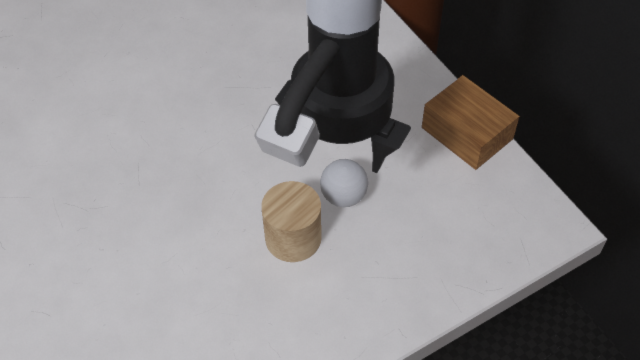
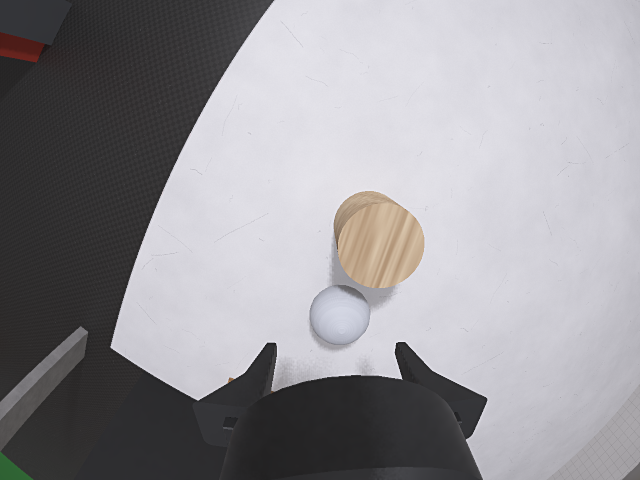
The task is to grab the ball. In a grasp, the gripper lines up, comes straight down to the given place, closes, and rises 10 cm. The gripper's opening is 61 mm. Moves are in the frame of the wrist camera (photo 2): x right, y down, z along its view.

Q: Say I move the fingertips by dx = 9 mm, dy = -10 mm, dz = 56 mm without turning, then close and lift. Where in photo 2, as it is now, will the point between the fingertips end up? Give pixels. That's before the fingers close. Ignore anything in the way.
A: (345, 307)

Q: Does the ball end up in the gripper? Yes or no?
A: No

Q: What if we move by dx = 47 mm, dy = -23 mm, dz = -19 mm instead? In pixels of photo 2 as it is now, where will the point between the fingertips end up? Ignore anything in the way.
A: (442, 310)

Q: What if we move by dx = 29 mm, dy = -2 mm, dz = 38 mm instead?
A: (378, 325)
